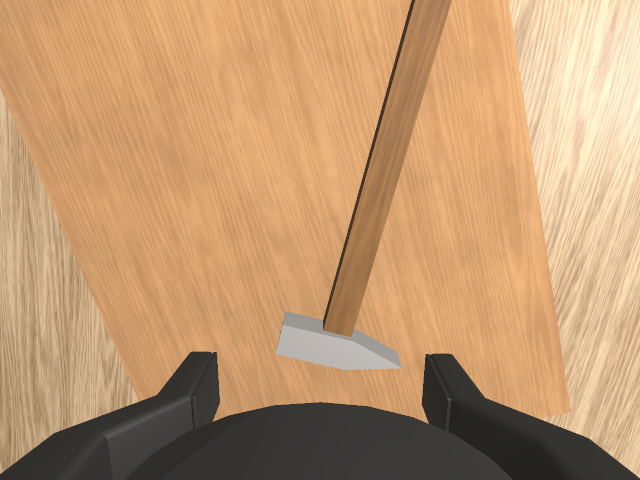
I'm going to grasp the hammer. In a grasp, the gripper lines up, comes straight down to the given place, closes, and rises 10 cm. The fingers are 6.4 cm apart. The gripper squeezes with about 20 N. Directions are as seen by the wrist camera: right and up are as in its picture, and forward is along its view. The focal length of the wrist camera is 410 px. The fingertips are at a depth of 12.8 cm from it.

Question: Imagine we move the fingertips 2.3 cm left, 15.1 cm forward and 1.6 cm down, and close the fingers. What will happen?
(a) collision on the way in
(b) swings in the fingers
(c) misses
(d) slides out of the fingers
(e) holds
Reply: a

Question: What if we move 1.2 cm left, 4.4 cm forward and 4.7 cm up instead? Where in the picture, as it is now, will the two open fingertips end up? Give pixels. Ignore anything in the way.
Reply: (215, 231) and (367, 232)

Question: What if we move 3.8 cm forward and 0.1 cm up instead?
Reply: (241, 343) and (399, 344)

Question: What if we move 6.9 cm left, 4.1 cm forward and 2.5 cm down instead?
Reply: (76, 403) and (231, 404)

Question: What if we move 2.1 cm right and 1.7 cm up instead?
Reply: (285, 322) and (489, 324)

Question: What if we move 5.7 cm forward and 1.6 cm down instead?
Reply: (250, 370) and (391, 371)

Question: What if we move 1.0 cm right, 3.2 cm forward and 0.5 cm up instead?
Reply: (265, 338) and (429, 339)
